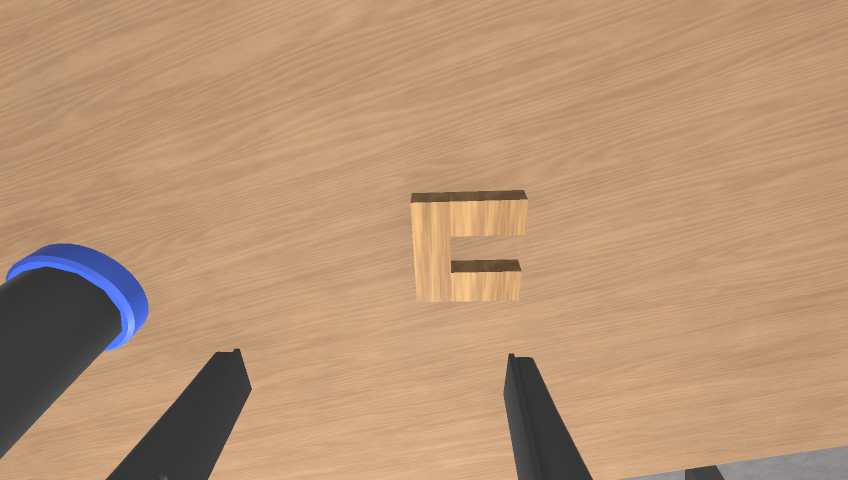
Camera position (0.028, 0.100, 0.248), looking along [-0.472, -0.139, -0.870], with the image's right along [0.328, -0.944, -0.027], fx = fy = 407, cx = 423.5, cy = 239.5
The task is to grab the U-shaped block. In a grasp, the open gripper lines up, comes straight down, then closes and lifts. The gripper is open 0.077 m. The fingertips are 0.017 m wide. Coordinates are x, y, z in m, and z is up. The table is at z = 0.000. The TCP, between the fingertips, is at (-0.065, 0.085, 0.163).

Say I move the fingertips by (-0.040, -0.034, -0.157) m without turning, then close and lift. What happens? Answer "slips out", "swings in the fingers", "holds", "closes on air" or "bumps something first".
holds

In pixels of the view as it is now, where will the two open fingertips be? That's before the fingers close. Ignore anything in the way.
(380, 246) and (492, 247)

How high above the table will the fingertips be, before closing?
0.006 m
